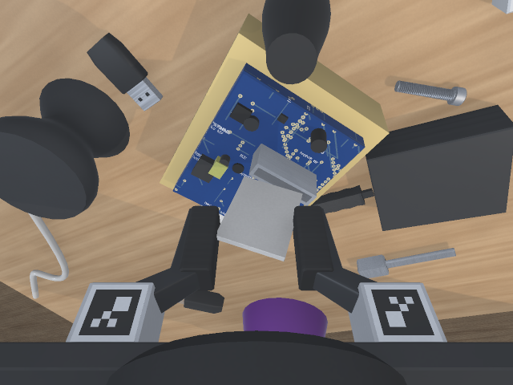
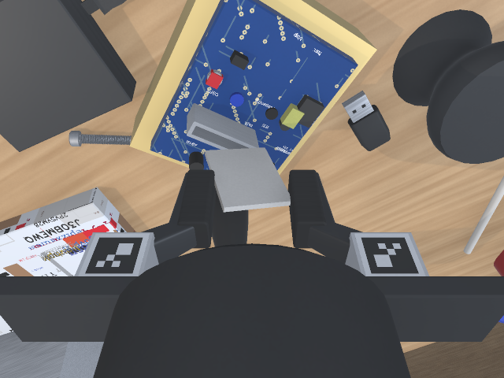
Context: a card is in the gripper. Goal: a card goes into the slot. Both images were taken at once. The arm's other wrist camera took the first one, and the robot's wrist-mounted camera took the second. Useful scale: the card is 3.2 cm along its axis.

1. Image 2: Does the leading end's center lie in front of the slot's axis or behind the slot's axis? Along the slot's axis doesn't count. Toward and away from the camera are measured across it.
behind
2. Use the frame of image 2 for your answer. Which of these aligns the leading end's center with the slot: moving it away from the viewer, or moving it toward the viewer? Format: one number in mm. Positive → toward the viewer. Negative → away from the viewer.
+2.3
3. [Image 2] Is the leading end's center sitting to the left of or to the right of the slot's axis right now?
right
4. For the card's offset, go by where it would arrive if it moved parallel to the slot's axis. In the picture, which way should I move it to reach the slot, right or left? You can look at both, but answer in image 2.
left
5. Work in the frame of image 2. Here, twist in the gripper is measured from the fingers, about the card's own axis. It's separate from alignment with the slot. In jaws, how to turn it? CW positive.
-8°
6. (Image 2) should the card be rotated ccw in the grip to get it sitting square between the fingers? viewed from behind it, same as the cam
yes
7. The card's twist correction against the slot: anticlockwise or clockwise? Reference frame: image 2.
The twist correction is clockwise.
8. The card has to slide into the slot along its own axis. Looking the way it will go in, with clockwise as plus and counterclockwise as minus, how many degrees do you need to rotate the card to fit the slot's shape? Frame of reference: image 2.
+23°
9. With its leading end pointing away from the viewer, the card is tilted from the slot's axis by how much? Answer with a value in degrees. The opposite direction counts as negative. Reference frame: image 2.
-1
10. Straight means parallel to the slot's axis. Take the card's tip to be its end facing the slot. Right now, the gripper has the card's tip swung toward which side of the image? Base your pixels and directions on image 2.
Left
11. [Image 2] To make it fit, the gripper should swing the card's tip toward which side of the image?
Right
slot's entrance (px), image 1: (283, 185)
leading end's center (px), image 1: (272, 186)
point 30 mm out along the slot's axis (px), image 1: (277, 244)
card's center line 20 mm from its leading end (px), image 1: (259, 222)
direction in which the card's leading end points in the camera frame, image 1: [0.28, -0.65, 0.71]
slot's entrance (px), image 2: (224, 142)
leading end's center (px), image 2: (235, 150)
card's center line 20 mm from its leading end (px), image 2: (249, 183)
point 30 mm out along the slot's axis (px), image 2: (230, 193)
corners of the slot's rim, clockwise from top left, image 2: (196, 125), (255, 150), (249, 157), (191, 134)
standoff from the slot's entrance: 3.2 mm
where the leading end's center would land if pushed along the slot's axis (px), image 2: (234, 146)
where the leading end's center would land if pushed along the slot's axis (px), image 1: (273, 181)
